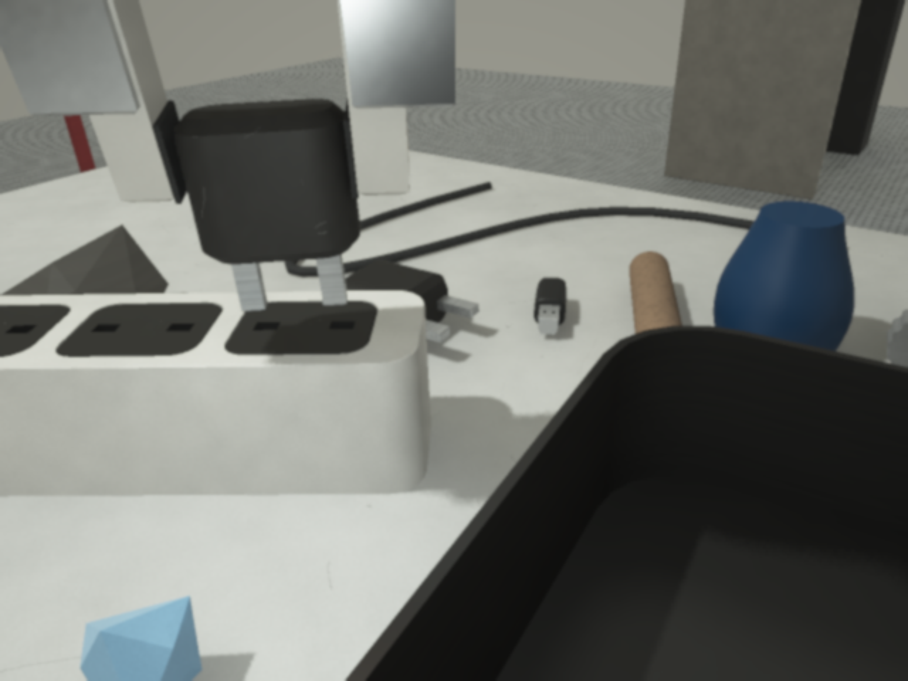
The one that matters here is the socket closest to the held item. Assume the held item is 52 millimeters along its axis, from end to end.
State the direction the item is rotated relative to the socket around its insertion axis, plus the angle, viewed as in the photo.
counterclockwise, 5°

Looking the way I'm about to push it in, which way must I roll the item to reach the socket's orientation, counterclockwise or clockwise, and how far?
Clockwise, 5°.

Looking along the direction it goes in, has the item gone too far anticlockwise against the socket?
Yes

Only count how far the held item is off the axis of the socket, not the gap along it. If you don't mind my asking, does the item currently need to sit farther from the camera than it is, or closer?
farther

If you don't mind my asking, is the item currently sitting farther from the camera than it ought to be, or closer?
closer

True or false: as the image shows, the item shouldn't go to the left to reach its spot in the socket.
True

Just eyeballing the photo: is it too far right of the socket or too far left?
It's too far left.
